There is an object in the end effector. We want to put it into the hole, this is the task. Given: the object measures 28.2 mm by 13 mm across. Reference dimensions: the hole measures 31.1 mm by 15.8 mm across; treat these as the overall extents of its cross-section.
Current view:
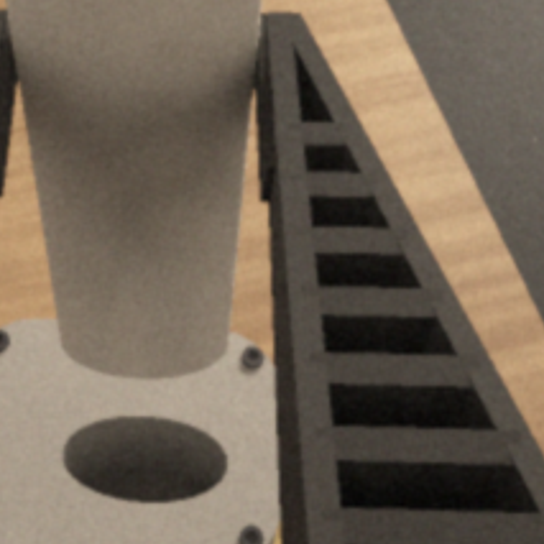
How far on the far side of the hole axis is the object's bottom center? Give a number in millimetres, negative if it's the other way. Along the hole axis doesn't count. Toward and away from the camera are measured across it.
6.9
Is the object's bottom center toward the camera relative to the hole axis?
No
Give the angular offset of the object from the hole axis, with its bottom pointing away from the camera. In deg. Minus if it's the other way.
0
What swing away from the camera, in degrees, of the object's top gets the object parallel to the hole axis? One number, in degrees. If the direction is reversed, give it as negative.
0
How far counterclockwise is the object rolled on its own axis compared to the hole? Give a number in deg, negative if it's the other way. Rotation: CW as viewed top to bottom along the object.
3
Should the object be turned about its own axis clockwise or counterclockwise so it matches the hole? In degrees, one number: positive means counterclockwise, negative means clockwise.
-3
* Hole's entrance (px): (144, 458)
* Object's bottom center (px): (144, 341)
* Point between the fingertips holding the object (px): (136, 30)
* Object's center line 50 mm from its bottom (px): (139, 182)
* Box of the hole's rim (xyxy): [62, 415, 226, 503]
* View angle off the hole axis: 19°
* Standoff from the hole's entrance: 35.6 mm
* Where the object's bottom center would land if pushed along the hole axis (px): (147, 421)
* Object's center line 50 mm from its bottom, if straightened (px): (139, 182)
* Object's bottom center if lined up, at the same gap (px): (141, 381)
